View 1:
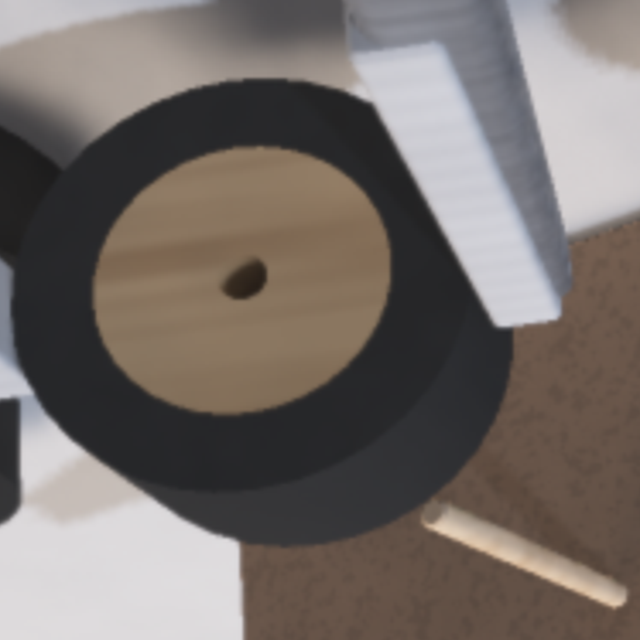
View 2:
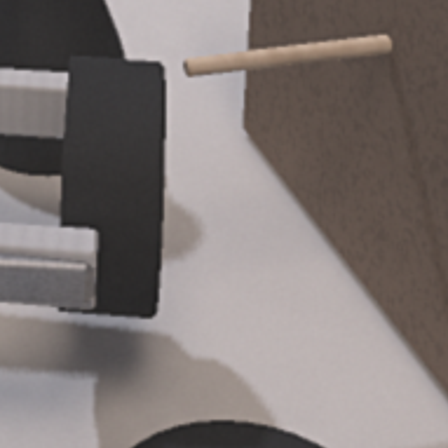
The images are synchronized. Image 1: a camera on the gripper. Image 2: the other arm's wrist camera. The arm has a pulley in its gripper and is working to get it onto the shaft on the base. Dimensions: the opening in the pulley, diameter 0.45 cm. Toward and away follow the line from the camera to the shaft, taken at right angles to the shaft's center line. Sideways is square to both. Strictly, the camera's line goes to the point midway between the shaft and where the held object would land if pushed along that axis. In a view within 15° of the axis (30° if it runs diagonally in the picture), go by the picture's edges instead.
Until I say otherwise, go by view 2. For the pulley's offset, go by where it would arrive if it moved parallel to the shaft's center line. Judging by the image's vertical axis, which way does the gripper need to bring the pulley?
Up
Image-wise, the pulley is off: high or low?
Low
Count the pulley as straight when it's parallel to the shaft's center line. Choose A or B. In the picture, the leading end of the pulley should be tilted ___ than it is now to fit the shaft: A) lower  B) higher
B
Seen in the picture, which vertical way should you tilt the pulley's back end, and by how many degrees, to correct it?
Down, 10.9°
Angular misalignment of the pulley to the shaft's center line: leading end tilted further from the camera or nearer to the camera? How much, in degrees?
16.4° nearer
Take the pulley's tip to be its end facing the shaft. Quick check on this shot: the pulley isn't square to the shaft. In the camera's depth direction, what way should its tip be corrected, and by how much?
Away from the camera, 16.4°
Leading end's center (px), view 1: (310, 355)
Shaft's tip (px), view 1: (432, 512)
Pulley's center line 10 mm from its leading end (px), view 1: (269, 308)
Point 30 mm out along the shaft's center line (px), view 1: (203, 410)
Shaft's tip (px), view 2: (185, 67)
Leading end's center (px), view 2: (160, 187)
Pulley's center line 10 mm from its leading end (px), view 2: (100, 183)
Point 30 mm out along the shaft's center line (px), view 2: (14, 88)
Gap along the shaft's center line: 7 mm
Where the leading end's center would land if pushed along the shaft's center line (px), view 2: (198, 182)
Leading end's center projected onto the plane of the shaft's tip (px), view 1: (355, 380)
